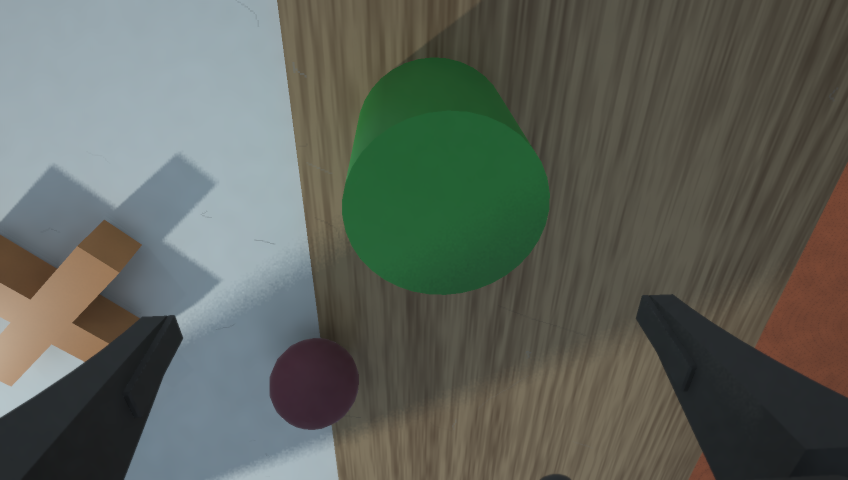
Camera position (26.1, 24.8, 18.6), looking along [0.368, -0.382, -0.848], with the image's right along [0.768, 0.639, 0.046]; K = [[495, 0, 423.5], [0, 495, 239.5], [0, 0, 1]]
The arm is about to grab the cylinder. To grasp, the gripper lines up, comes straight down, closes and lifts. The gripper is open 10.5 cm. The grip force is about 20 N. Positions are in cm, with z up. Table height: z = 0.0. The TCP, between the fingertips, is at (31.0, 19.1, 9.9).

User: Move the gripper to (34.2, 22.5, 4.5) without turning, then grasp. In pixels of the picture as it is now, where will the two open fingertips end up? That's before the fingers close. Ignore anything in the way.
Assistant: (387, 192) and (712, 181)

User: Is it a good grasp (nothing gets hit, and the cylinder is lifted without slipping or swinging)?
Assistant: No
